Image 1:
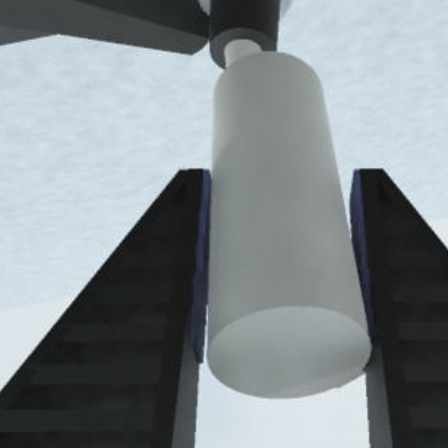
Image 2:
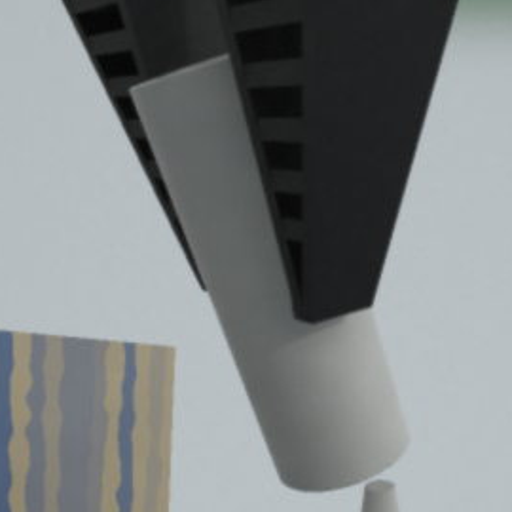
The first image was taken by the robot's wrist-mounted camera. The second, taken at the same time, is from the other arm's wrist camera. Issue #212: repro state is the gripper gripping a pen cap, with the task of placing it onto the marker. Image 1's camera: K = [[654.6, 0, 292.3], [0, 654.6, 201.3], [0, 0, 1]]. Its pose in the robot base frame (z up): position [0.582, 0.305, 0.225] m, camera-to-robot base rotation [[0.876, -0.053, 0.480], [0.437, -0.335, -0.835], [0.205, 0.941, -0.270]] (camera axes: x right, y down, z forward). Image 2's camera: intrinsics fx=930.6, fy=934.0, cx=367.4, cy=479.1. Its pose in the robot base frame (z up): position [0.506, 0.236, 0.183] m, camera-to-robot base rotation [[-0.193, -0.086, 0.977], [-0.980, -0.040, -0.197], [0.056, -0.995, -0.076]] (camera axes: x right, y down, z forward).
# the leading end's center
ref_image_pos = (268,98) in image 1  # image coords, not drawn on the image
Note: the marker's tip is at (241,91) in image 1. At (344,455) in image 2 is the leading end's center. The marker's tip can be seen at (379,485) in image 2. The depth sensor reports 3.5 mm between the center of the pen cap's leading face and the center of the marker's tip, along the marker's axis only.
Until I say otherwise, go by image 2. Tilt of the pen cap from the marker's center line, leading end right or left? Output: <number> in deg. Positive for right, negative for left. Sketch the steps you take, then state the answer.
Leading end at (344,455)
50 mm back along its center line: (216,80)
If it were straight, that would be at (332,60)
The difference has a component of 113.6 px left
At about 8.56 px/mm, that's 113.6 / 8.56 = 13.3 mm
Its tail end leans asin(13.3 / 50) = 15° that way, so its leading end points right
Answer: 15
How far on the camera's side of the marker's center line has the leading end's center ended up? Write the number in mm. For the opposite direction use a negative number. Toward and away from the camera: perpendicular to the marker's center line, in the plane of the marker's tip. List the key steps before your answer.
Image 2: leading end at (344,455), marker at (379,485)
Image 1: leading end at (268,98), marker at (241,91)
Let g be the gap along the axis, d the offset away from image 2's camera, and s the offset to the right in image 2
s ≈ -4.8 mm
In image 2 it looks 4.2 mm out along the axis: 0.93 g + 0.38 d + 0.01 s = 4.2
In image 1 it looks 4.7 mm across the axis (right is positive): 0.87 d - 0.49 s = 4.7
Solving: g = 3.5 mm, d = 2.7 mm
Answer: -2.7
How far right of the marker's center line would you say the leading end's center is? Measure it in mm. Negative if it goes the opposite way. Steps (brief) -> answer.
Leading end at (344,455), marker at (379,485)
Gap along the axis ≈ 3.5 mm
Pushed straight on, it lands at (345,479)
Its miss has a component of 34.2 px left
Scale that way ≈ 7.19 px/mm
Offset = 34.2 / 7.19 = 4.8 mm
Answer: -4.8
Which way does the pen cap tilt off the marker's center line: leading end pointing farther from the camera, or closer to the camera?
Farther
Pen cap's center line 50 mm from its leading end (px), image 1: (288,341)
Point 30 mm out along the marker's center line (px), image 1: (235,241)
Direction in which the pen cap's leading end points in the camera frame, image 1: [-0.07, -0.69, 0.72]
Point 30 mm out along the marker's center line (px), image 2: (376,264)
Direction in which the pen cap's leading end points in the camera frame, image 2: [0.28, 0.84, 0.45]
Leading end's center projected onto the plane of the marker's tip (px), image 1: (268,83)
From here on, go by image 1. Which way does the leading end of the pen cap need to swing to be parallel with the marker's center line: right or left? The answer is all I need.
Right
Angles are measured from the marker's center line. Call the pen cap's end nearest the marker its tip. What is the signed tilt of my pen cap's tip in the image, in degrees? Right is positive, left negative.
-3°
